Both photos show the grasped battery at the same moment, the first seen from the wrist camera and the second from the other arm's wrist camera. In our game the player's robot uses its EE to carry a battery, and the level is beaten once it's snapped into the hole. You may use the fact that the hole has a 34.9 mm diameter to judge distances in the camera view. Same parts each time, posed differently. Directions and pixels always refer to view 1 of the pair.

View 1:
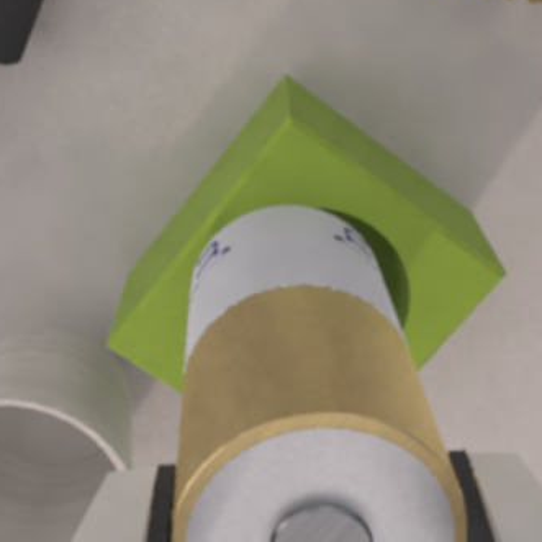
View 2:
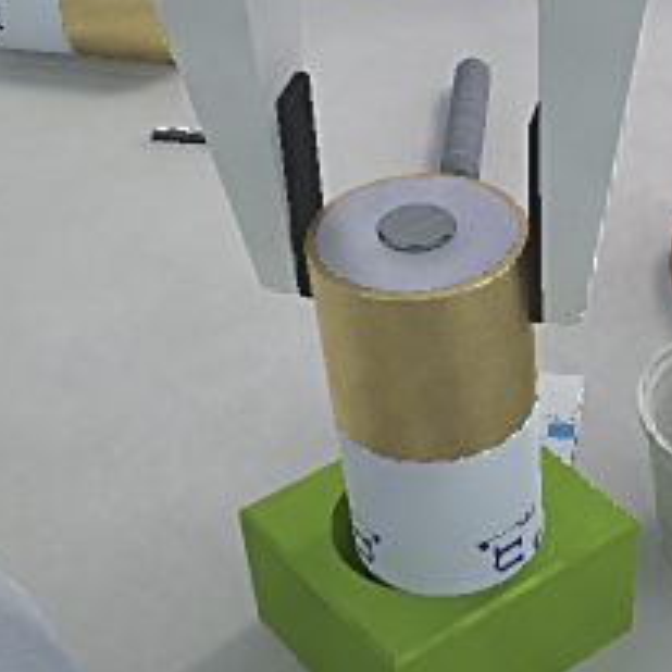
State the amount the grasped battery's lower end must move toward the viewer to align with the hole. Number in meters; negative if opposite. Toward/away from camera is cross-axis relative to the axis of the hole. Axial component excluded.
-0.0021
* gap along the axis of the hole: 0.0007 m

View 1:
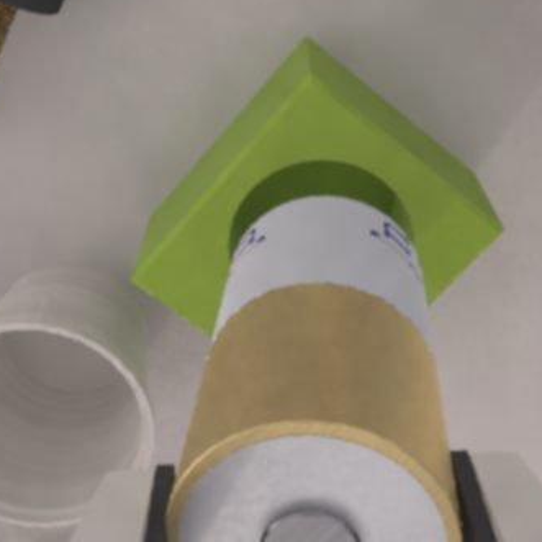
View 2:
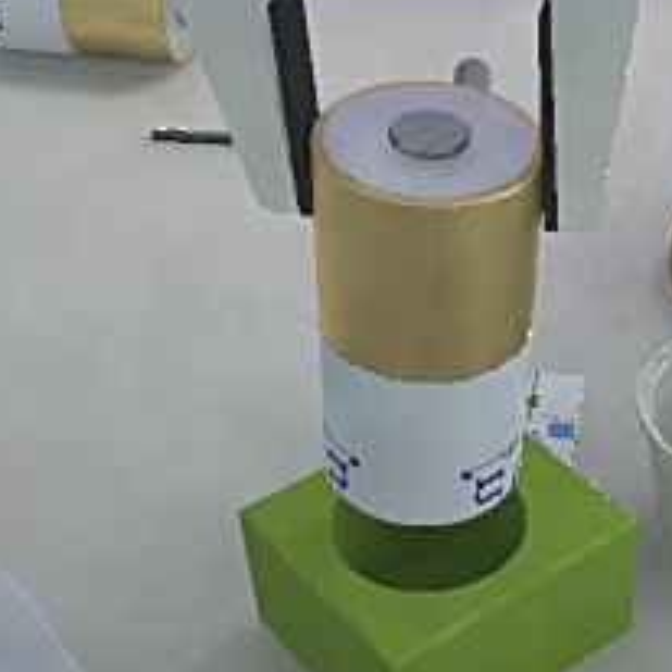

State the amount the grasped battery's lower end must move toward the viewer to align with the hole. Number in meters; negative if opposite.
-0.0004
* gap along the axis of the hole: 0.0152 m

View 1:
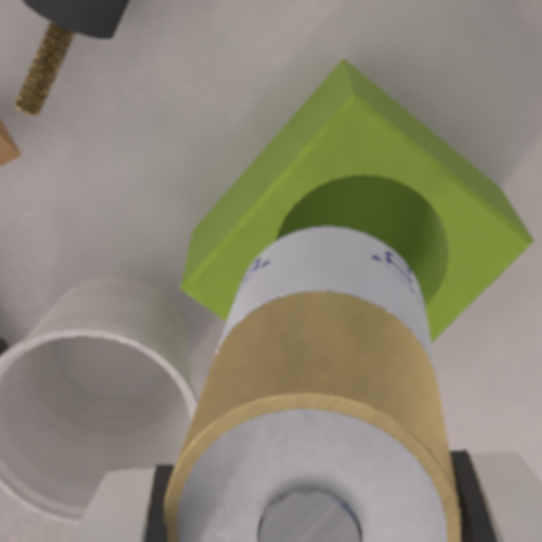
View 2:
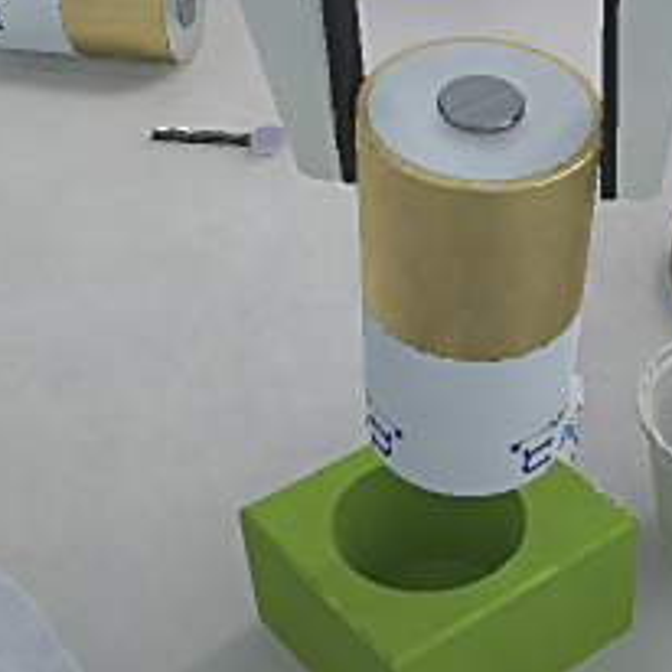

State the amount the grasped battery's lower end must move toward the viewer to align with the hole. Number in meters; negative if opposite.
-0.0014
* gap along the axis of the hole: 0.0247 m

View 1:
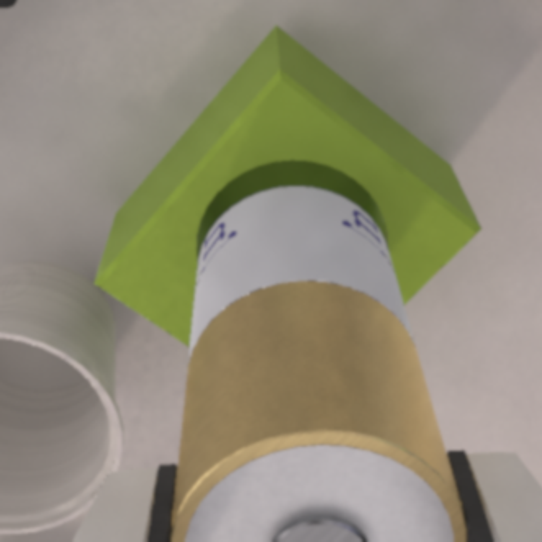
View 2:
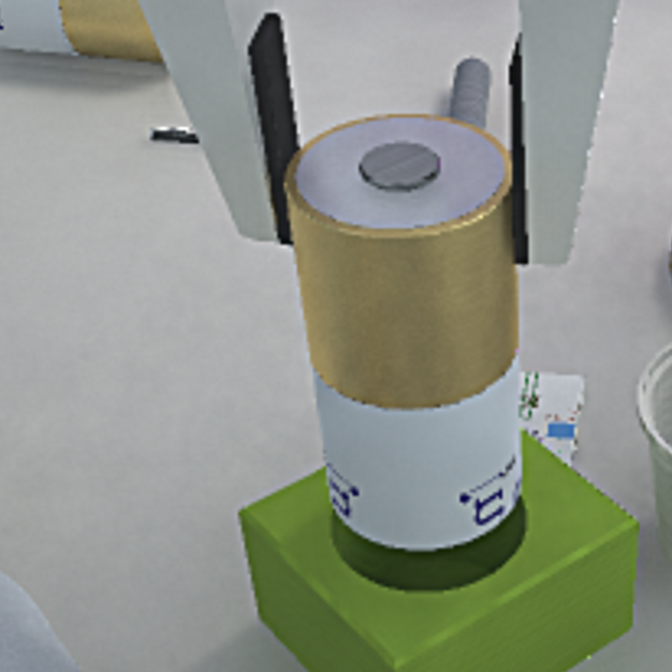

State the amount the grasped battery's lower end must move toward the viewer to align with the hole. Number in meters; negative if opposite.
-0.0005
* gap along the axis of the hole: 0.0095 m

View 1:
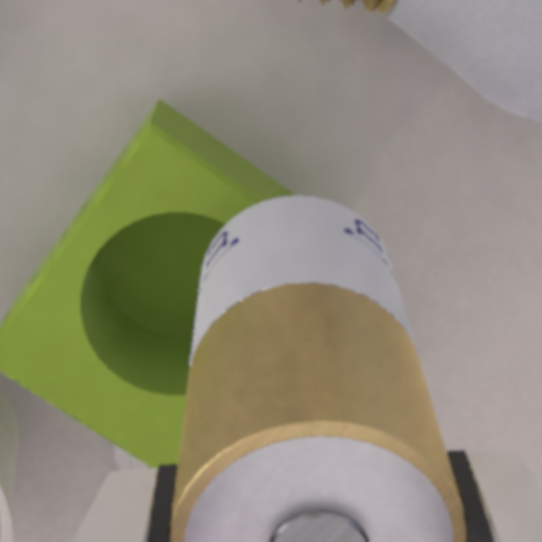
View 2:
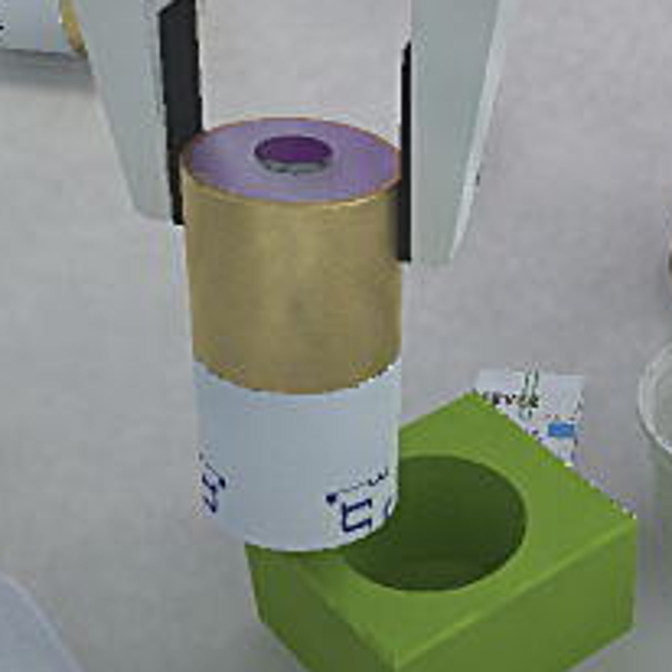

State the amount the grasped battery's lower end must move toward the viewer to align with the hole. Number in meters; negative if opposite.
-0.0053
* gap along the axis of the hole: 0.0076 m

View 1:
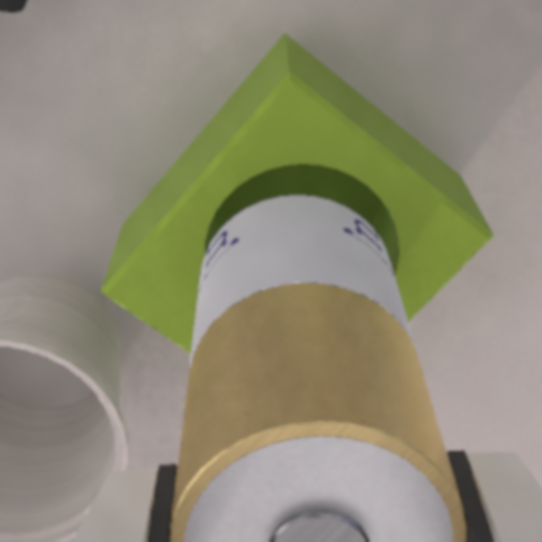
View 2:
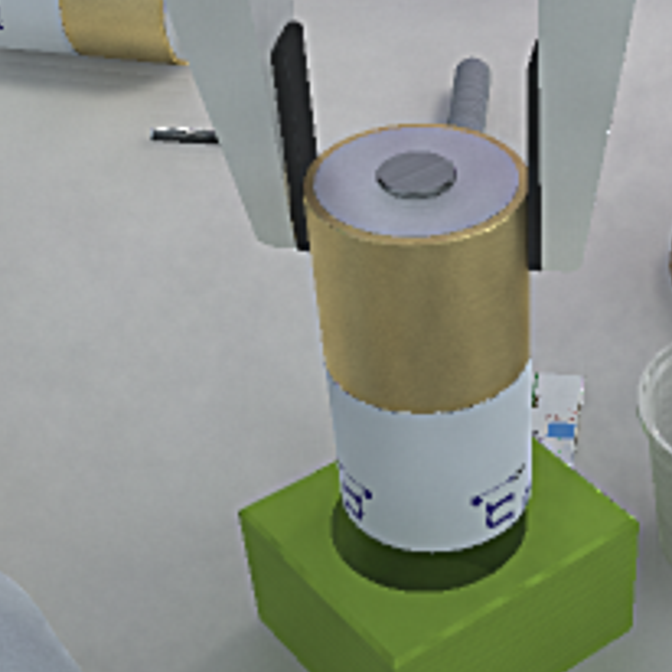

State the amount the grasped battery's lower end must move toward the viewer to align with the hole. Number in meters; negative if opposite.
0.0018
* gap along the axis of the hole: 0.0067 m
